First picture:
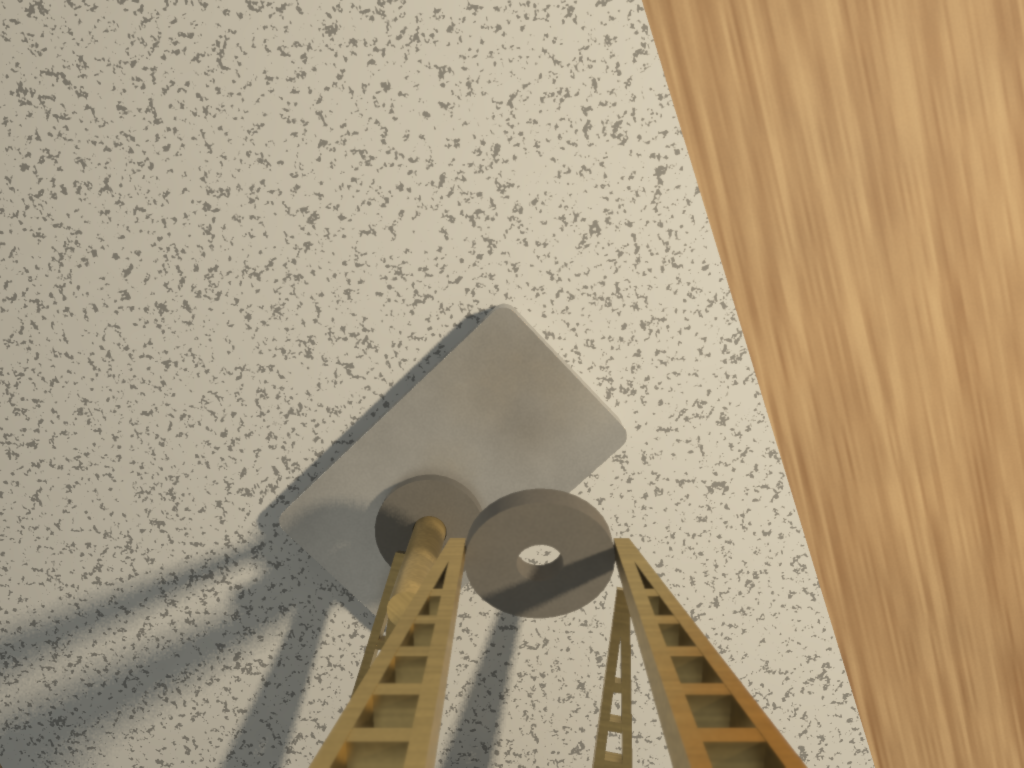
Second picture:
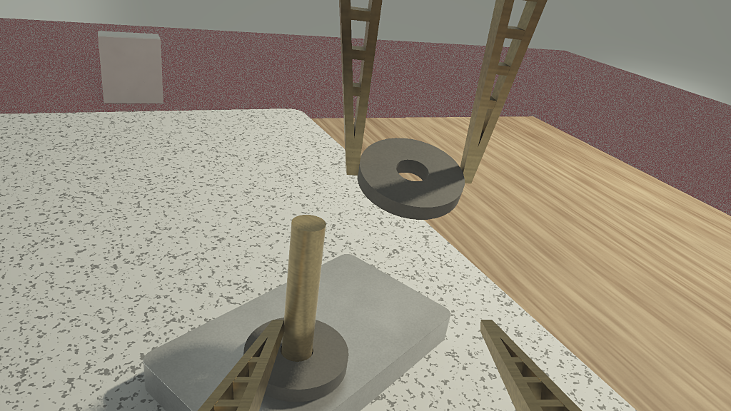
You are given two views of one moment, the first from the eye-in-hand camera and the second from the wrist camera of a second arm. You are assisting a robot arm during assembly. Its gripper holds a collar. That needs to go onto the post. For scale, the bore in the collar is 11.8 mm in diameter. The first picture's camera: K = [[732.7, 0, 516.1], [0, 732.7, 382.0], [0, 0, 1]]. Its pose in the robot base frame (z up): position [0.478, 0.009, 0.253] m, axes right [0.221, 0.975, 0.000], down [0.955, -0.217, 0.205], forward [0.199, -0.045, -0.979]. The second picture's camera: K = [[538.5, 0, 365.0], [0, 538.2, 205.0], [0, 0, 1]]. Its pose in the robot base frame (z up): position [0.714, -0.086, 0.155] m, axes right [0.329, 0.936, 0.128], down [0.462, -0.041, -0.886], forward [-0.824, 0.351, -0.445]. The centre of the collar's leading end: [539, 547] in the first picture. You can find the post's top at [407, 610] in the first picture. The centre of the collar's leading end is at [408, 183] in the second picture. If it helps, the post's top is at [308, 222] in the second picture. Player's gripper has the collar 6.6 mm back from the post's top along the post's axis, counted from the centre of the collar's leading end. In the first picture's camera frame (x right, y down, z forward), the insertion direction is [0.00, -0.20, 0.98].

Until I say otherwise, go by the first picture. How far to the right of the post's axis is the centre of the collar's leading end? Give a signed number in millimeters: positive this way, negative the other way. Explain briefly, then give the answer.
Leading end at [539, 547], post at [407, 610]
Gap along the axis ≈ 6.6 mm
Pushed straight on, it lands at [538, 536]
Its miss has a component of 120.7 px to the right
Scale that way ≈ 3.73 px/mm
Offset = 120.7 / 3.73 = 32.4 mm
=> 32.4
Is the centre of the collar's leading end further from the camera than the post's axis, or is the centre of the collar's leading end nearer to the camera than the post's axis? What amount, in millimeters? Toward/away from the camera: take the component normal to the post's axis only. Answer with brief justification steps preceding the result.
The first picture: leading end at [539, 547], post at [407, 610]
The second picture: leading end at [408, 183], post at [308, 222]
Let g be the gap along the axis, d the offset away from the first picture's camera, and s the offset to the right in the first picture
s ≈ 32.4 mm
In the first picture it looks -23.1 mm out along the axis: 0.5 g + 0.85 d - 0.13 s = -23.1
In the second picture it looks 17.3 mm out along the axis: 0.87 g - 0.48 d - 0.03 s = 17.3
Solving: g = 6.6 mm, d = -26.1 mm
=> 26.1 mm nearer
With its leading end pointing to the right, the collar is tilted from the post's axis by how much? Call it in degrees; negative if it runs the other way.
-3
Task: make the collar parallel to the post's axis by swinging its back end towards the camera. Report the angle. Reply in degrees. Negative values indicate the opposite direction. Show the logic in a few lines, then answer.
Leading end at [539, 547]
10 mm back along its center line: [540, 574]
If it were straight, that would be at [540, 564]
The difference has a component of 10.4 px further from the camera
At about 3.81 px/mm, that's 10.4 / 3.81 = 2.7 mm
Its back end leans asin(2.7 / 10) = 16° that way, so its leading end points nearer to the camera
=> 16
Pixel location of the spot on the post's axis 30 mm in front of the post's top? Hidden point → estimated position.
[388, 676]
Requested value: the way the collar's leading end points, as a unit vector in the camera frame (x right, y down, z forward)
[-0.01, -0.47, 0.88]
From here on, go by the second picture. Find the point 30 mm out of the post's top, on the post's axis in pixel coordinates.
[317, 133]
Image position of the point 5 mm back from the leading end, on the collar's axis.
[411, 172]
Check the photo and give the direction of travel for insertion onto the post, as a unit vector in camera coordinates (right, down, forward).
[-0.13, 0.89, 0.45]
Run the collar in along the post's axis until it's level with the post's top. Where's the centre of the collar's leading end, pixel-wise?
[405, 199]
